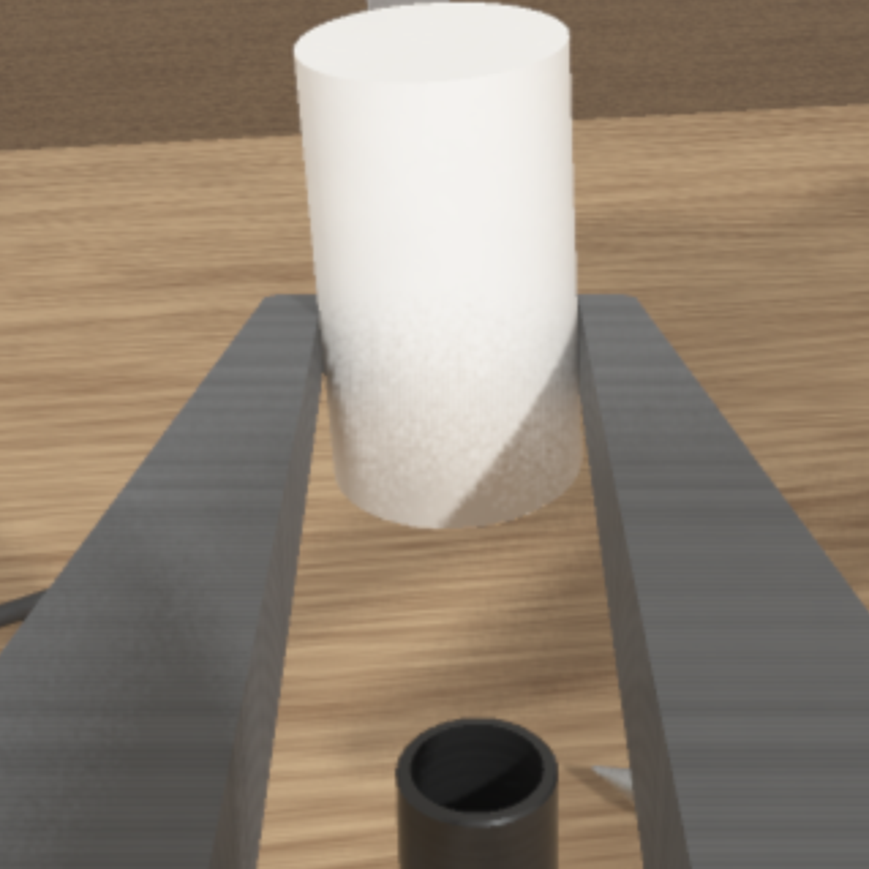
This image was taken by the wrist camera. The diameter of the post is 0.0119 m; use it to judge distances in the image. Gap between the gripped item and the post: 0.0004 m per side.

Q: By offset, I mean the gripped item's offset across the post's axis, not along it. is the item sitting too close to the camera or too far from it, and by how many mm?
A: too far from the camera, 2.0 mm

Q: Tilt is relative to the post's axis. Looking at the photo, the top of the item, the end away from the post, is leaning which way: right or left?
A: left

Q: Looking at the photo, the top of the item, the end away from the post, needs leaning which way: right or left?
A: right

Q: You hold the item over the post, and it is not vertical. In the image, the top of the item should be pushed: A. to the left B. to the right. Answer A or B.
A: B

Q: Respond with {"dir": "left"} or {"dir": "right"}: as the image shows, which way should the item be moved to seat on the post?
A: {"dir": "right"}

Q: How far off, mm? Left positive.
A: 1.0 mm

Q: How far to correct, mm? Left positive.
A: -1.0 mm
